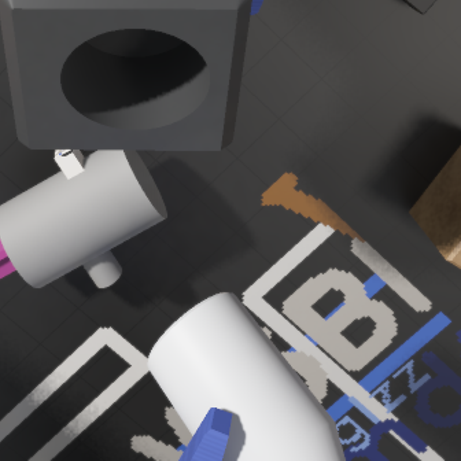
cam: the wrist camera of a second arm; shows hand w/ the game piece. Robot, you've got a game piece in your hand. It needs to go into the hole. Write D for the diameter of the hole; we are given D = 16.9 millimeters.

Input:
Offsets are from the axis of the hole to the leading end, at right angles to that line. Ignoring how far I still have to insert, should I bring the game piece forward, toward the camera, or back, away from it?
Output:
I should bring it forward.
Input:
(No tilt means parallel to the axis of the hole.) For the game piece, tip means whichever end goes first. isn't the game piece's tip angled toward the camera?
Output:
yes
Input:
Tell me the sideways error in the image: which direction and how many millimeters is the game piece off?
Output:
Right, 5.9 mm
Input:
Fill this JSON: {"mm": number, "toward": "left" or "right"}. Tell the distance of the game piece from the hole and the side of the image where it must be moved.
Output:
{"mm": 5.9, "toward": "left"}
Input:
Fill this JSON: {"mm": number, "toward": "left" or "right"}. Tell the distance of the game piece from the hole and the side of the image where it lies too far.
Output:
{"mm": 5.9, "toward": "right"}
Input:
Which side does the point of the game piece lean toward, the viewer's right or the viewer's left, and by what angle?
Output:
The viewer's left, 34°
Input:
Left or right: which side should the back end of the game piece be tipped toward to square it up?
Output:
Left
